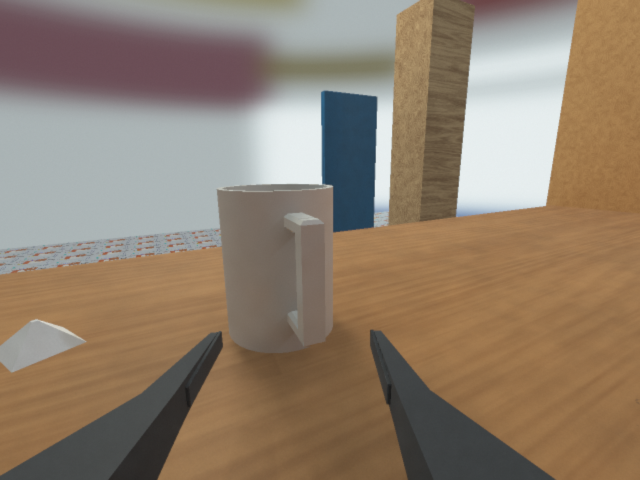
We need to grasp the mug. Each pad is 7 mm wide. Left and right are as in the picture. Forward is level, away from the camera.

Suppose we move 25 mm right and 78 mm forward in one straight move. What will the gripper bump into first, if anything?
The mug

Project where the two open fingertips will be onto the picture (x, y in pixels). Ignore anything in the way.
[298, 272] and [389, 271]

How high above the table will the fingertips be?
42 mm
